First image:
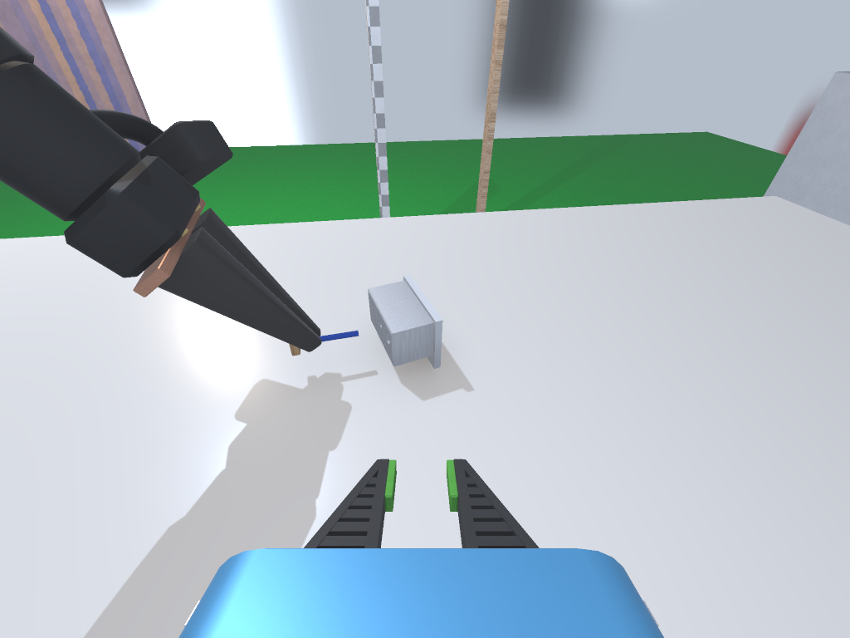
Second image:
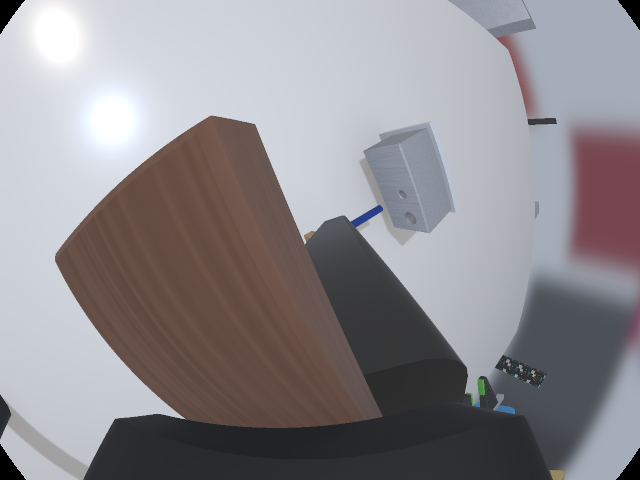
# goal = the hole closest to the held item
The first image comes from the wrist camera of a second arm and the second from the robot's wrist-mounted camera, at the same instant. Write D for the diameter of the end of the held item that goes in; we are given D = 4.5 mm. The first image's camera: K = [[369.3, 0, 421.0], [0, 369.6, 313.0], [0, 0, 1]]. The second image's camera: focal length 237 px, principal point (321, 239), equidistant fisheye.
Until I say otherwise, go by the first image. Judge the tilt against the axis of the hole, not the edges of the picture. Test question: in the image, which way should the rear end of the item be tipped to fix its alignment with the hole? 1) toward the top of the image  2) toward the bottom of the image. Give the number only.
2

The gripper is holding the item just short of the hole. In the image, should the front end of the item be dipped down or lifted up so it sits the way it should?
up

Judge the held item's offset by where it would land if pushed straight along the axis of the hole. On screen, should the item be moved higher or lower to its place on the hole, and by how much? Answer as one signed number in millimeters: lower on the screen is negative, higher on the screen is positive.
+2.9 mm

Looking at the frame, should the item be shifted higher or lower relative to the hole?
Higher

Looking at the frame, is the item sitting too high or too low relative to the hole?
Too low

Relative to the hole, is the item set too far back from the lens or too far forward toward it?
Too far back from the lens, 2.8 mm.

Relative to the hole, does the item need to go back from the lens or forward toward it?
Forward toward the lens, 2.8 mm.

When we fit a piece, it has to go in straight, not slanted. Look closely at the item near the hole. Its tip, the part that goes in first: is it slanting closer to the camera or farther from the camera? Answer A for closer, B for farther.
A

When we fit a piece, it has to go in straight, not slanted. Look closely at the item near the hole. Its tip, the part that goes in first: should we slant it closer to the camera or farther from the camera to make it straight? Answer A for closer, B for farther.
B

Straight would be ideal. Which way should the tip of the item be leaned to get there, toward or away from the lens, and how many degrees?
Away from the lens, 5°
